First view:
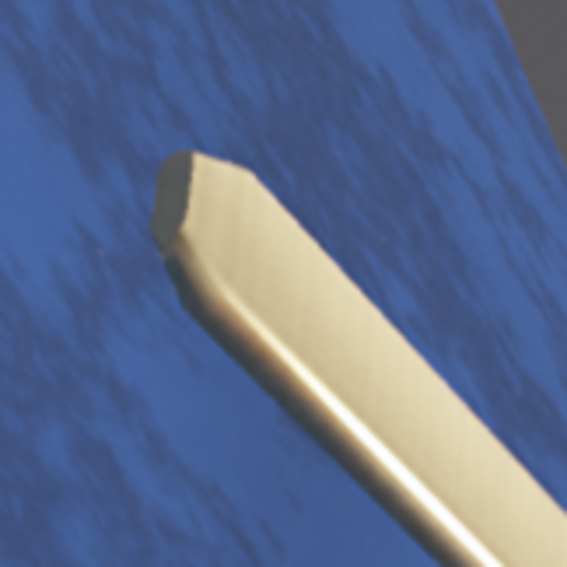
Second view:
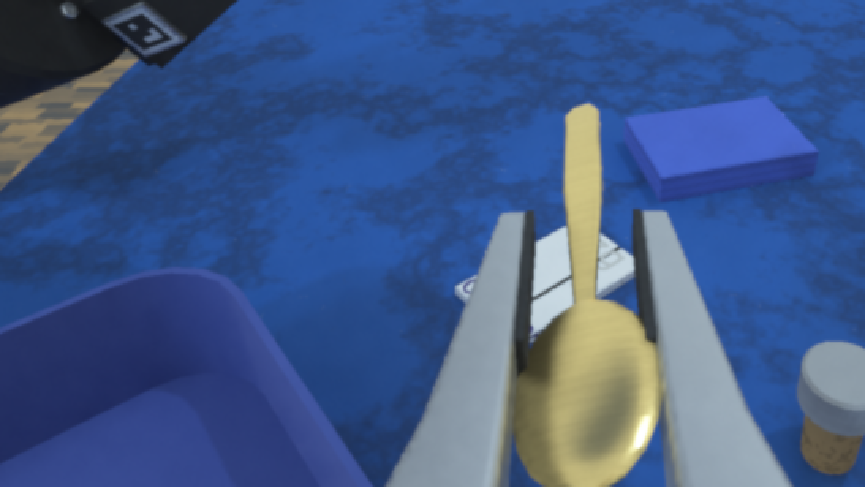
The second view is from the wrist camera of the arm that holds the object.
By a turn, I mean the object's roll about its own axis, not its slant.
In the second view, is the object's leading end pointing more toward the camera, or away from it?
away
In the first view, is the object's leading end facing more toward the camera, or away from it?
toward
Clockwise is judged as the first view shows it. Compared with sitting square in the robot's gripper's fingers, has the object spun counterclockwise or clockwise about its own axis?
clockwise
